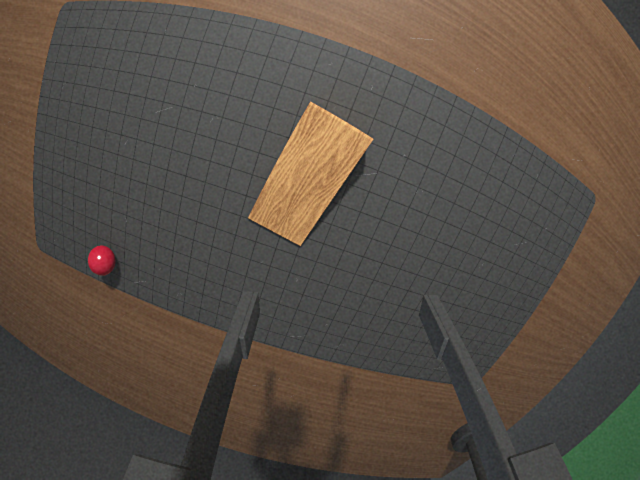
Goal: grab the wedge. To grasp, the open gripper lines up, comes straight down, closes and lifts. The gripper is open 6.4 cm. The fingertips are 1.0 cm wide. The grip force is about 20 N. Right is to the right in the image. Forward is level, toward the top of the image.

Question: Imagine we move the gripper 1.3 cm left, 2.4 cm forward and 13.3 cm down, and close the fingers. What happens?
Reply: A finger hits the wedge on the way in.

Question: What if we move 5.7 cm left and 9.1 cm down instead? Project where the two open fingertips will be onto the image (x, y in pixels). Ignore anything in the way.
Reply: (203, 222) and (294, 223)

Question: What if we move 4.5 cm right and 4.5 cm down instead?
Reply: (361, 252) and (471, 254)

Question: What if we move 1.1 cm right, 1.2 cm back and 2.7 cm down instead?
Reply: (294, 290) and (423, 292)

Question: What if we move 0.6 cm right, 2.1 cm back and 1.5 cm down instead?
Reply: (281, 320) and (415, 321)
